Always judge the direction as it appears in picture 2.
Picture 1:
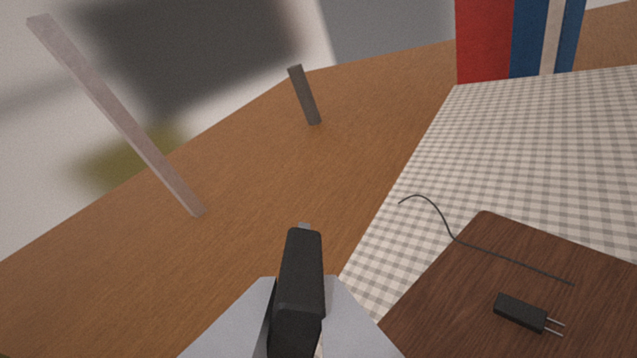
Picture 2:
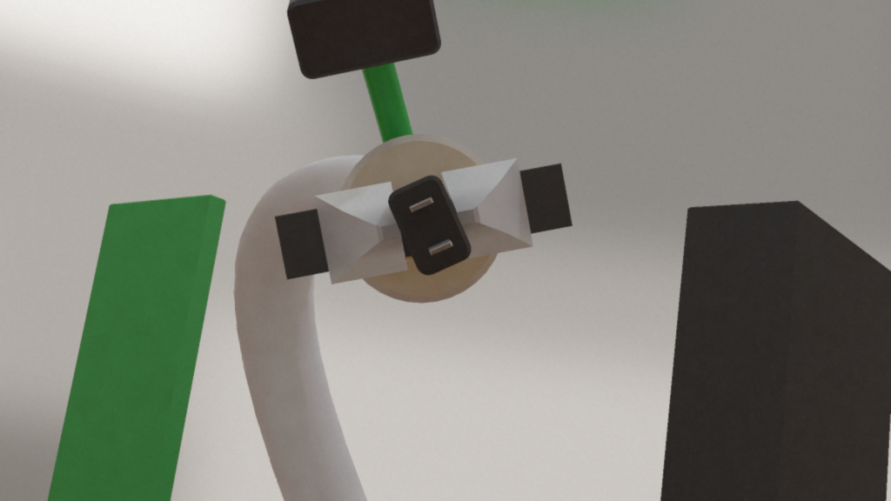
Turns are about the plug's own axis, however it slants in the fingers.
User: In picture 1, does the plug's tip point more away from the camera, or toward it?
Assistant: away
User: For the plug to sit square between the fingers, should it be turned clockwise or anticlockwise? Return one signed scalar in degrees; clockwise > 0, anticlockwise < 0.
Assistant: 14
